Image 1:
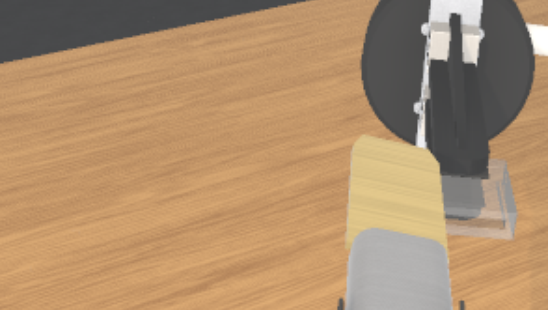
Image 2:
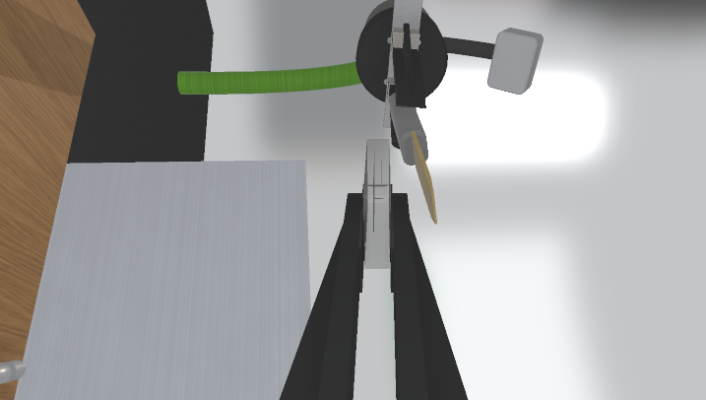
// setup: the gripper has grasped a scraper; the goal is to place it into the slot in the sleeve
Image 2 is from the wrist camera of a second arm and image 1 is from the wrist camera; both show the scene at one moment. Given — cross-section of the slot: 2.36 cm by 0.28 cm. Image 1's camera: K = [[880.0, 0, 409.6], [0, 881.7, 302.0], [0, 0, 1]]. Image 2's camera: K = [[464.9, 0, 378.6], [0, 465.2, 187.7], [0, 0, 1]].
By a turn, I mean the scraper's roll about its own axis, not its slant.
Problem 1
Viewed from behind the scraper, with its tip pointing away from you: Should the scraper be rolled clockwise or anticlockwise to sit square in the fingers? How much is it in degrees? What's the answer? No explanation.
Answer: Anticlockwise, 13.8°
